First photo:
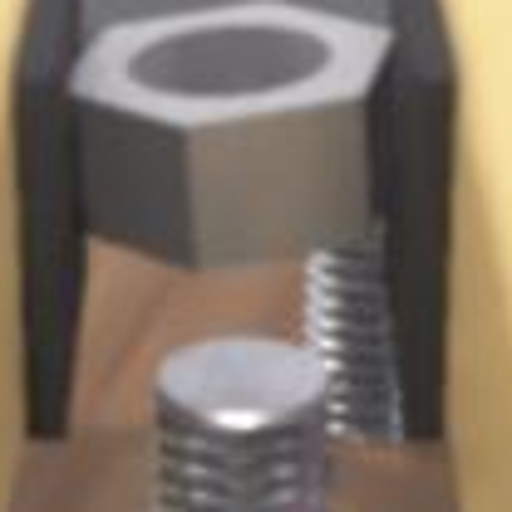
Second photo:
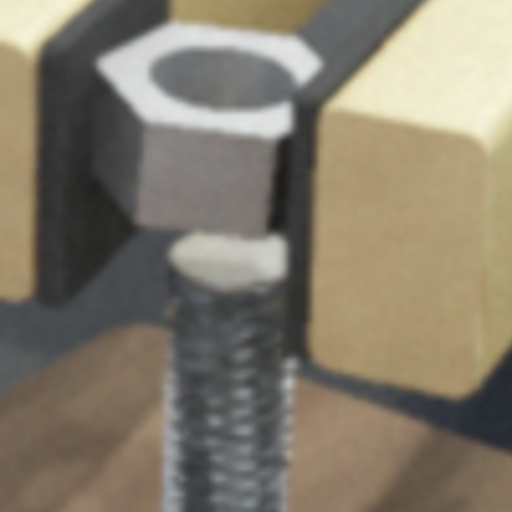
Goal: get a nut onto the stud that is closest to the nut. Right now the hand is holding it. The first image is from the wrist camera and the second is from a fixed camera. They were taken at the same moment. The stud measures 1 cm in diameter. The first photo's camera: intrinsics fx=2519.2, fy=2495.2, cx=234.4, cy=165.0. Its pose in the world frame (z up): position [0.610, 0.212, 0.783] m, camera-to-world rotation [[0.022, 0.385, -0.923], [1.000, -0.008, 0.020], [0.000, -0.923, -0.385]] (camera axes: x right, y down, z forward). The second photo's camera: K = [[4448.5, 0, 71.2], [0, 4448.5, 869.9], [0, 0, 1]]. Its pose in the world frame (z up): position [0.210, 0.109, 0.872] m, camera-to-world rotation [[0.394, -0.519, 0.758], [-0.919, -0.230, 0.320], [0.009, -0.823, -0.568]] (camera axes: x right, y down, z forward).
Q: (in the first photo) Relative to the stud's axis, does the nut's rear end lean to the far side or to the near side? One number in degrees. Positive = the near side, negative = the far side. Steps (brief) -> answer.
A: Lower end at (240, 205)
10 mm back along its center line: (226, 33)
If it were straight, that would be at (240, 32)
The difference has a component of 0.4 px to the near side
At about 6.33 px/mm, that's 0.4 / 6.33 = 0.1 mm
Its rear end leans asin(0.1 / 10) = 1° that way, so its lower end points to the far side
So: 1
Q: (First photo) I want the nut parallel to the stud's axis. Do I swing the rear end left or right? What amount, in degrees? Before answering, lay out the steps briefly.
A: Lower end at (240, 205)
10 mm back along its center line: (226, 33)
If it were straight, that would be at (240, 32)
The difference has a component of 13.4 px left
At about 19.02 px/mm, that's 13.4 / 19.02 = 0.7 mm
Its rear end leans asin(0.7 / 10) = 4° that way, so its lower end points right
So: 4° right
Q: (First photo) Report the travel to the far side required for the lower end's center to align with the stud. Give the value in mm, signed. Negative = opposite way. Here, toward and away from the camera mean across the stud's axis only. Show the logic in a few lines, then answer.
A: The first photo: lower end at (240, 205), stud at (243, 376)
The second photo: lower end at (212, 185), stud at (232, 256)
Let g be the gap along the axis, d the offset away from the first photo's camera, and s the offset to the right in the first photo
s ≈ -0.2 mm
In the first photo it looks 9.3 mm out along the axis: 0.89 g + 0.46 d = 9.3
In the second photo it looks 5.1 mm out along the axis: 0.89 g - 0.42 d + 0.17 s = 5.1
Solving: g = 8.0 mm, d = 4.7 mm
So: -4.7
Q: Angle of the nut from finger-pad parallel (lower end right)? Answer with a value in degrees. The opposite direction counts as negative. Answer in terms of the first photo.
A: 4
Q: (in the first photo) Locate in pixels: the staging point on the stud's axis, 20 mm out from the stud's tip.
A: (243, 27)
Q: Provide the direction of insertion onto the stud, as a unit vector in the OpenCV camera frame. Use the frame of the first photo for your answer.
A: [0.00, 0.92, 0.39]
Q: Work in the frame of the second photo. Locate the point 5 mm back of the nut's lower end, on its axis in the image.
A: (218, 123)
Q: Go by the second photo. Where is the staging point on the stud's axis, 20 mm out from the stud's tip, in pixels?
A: (241, 5)
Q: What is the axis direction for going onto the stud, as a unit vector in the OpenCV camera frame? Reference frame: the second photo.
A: [-0.01, 0.82, 0.57]
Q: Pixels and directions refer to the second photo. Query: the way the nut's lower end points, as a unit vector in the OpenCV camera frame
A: [-0.08, 0.81, 0.59]
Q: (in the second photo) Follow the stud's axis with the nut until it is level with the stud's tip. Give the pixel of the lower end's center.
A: (209, 283)
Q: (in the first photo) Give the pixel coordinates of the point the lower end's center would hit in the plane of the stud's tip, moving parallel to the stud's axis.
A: (240, 335)
